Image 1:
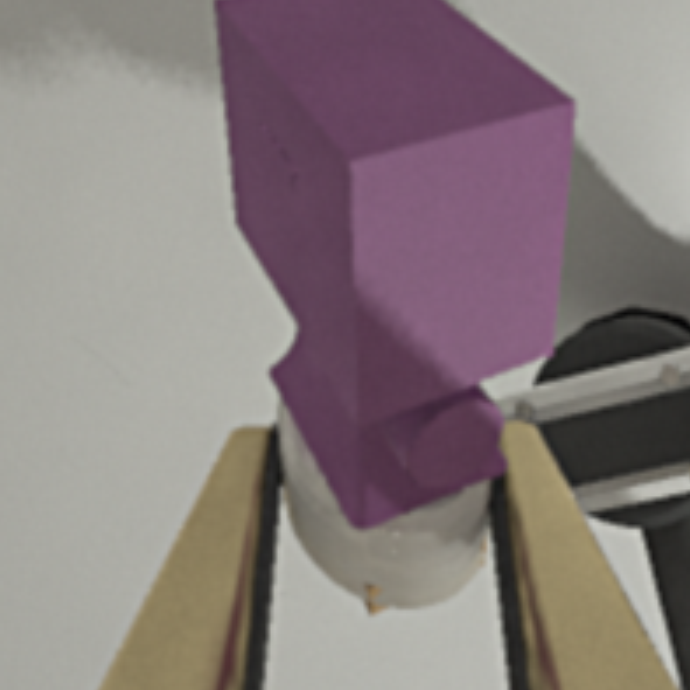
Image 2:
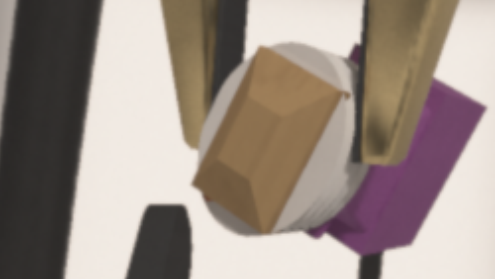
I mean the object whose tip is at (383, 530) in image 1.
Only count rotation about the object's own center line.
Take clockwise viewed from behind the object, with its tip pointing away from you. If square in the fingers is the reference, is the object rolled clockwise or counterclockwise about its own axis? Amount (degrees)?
Counterclockwise, 25°
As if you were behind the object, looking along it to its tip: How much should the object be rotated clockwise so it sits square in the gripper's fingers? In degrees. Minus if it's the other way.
25
